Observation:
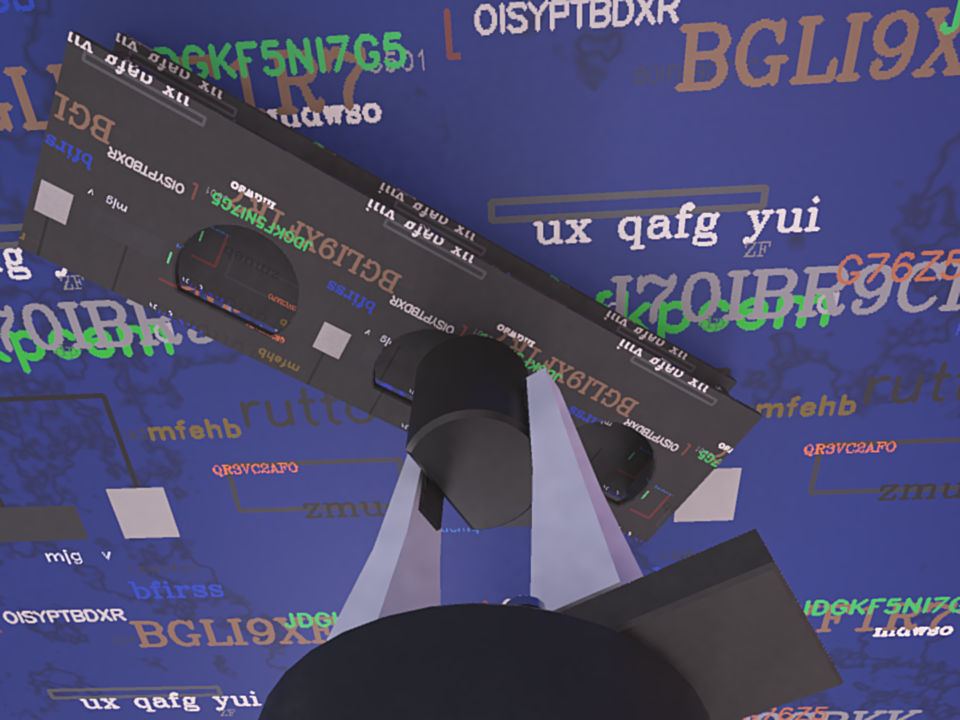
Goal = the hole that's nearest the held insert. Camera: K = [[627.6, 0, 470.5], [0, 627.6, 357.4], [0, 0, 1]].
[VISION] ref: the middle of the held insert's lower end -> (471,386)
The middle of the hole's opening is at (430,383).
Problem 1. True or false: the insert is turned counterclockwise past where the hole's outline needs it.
False

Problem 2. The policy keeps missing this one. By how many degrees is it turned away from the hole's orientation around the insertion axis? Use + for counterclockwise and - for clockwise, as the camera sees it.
-27°

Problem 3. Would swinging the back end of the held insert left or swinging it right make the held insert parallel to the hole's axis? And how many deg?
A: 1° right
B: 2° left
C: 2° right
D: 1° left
B

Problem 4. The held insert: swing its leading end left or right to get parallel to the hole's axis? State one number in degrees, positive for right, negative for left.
2

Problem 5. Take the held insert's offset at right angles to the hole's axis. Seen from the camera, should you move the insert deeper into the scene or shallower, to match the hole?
Deeper

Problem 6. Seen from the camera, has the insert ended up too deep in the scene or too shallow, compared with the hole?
Too shallow

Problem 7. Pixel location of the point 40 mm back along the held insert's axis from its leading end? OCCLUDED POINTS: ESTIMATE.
(474,473)

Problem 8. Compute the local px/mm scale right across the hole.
3.6

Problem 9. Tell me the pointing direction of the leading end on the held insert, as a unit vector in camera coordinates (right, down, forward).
[-0.01, -0.43, 0.90]

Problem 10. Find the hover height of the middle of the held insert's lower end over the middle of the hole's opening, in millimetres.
3.1 mm

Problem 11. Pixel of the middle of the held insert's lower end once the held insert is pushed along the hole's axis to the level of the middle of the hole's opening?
(471,381)

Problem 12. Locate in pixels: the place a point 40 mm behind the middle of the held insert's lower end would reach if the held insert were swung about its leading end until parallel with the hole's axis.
(468,475)
